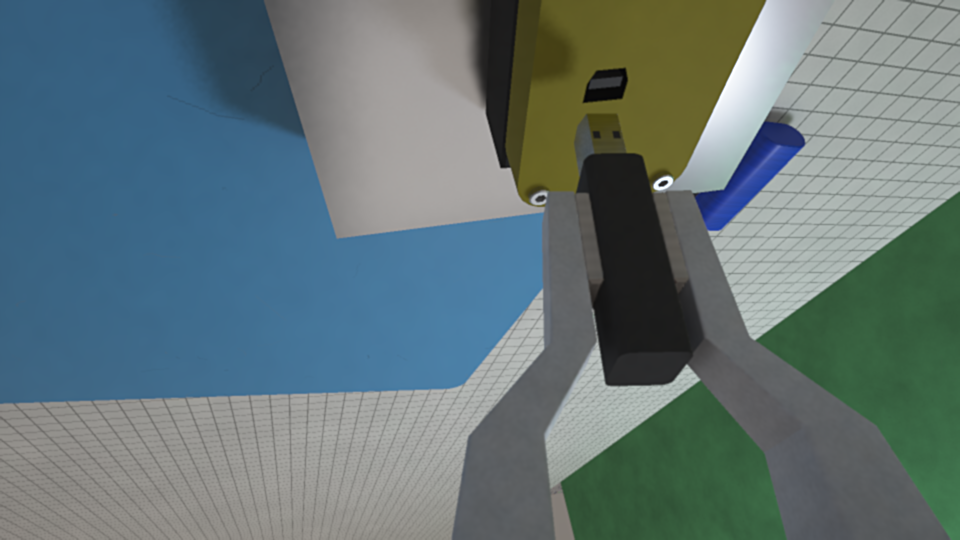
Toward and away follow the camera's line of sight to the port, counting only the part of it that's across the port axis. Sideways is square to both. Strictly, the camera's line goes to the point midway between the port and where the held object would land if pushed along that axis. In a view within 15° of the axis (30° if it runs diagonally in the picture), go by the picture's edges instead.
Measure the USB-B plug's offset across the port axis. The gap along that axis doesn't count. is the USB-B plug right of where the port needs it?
no

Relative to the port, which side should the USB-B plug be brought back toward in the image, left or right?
Right

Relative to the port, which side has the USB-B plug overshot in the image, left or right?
Left

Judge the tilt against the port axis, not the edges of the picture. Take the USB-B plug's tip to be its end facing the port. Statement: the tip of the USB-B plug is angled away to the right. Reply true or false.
true

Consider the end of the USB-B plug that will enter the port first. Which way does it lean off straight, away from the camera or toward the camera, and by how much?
Away from the camera, 5°
